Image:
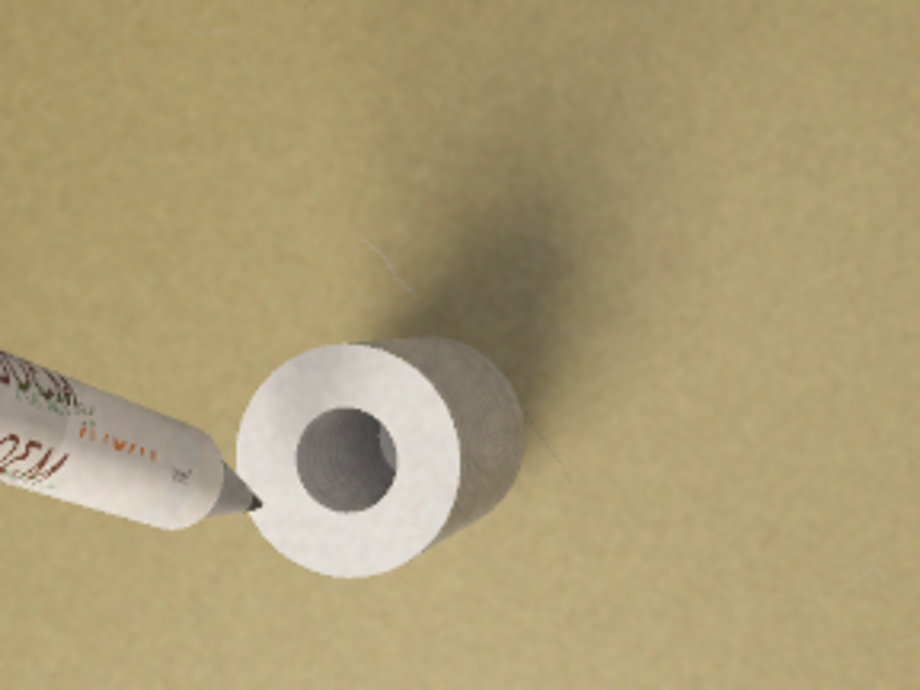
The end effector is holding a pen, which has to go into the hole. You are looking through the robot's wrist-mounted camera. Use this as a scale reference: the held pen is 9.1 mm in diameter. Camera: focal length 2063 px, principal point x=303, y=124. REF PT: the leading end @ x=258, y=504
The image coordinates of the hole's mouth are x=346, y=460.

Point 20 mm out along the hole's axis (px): x=289, y=478

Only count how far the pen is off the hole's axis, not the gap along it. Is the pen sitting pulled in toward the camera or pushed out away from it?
Pushed out away from the camera, 7.7 mm.

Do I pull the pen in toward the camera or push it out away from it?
Pull it in toward the camera, 7.7 mm.

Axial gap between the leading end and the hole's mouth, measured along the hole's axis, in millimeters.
Can't tell exactly from nearly end-on: roughly 0 to 10 mm. A look from the side would help.
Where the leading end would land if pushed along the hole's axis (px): x=277, y=498

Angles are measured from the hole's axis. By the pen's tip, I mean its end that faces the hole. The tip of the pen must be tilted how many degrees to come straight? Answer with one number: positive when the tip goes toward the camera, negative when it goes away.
-4°

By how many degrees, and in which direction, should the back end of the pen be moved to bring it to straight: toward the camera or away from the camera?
4°, toward the camera
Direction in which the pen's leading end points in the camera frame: [0.40, 0.30, 0.87]
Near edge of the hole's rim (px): x=394, y=444

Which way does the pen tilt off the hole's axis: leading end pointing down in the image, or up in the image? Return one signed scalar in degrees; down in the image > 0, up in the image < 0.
15

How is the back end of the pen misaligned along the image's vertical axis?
Tilted up
